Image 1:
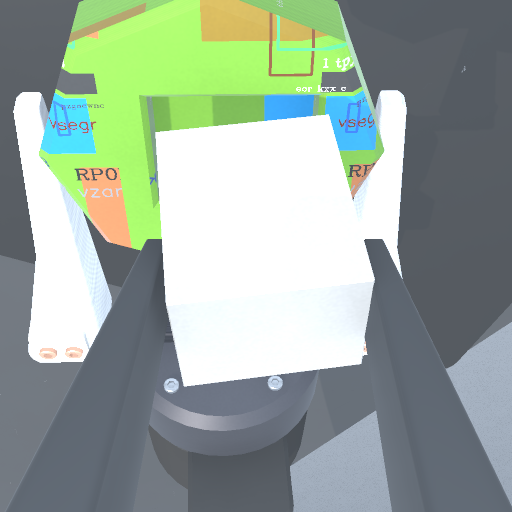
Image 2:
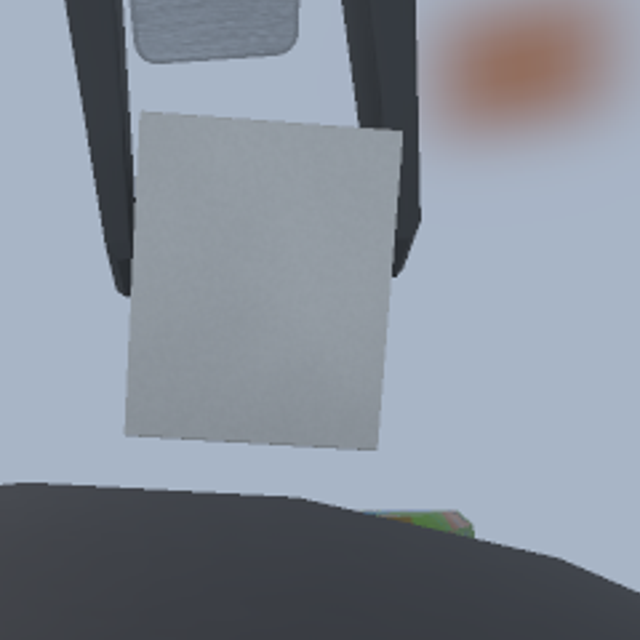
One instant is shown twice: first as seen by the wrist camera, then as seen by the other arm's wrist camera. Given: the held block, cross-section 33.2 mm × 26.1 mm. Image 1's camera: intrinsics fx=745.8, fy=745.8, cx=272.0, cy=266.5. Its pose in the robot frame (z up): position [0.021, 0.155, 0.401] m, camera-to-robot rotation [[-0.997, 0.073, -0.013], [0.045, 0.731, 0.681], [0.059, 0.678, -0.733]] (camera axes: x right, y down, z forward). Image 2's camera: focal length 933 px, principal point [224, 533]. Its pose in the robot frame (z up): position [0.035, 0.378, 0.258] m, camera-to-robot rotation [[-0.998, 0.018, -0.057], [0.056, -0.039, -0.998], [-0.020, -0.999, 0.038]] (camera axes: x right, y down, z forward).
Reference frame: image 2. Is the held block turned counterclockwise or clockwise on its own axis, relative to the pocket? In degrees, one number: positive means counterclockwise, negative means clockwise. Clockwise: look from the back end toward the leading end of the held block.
2
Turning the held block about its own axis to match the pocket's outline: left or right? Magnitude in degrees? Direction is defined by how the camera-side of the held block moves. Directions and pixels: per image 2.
left, 2°
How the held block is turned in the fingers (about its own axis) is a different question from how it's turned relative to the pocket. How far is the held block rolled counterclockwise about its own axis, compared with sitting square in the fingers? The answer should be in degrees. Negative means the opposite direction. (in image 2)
1
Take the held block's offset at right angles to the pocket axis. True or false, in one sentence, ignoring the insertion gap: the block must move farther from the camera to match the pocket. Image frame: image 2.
False, it must not move farther from the camera.
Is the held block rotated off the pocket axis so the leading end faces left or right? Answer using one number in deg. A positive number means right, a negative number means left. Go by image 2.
-5
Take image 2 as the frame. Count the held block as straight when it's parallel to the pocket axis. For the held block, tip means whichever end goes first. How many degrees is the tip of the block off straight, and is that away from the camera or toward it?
5°, away from the camera
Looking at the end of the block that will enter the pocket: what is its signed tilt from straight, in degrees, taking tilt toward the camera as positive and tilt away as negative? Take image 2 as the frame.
-5°
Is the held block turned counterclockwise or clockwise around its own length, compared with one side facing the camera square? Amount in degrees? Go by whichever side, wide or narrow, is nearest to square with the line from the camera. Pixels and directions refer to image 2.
counterclockwise, 4°
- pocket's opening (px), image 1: [234, 154]
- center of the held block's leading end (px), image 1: [245, 171]
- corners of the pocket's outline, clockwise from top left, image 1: [145, 100], [320, 98], [311, 202], [158, 204]
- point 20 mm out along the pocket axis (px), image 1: [235, 217]
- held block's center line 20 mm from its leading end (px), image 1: [257, 246]
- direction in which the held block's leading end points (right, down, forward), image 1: [-0.14, -0.78, 0.61]
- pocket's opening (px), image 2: [232, 517]
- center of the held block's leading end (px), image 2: [245, 441]
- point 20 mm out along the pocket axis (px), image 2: [228, 374]
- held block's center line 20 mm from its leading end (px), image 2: [254, 299]
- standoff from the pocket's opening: 11 mm
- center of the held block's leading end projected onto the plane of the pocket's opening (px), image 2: [247, 516]
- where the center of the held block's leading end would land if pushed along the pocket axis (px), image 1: [244, 138]
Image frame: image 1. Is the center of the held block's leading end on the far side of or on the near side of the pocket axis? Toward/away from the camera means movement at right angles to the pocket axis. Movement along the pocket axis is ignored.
near side
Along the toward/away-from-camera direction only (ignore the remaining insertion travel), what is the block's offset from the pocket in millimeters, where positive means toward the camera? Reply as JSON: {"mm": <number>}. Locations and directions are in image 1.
{"mm": 4}
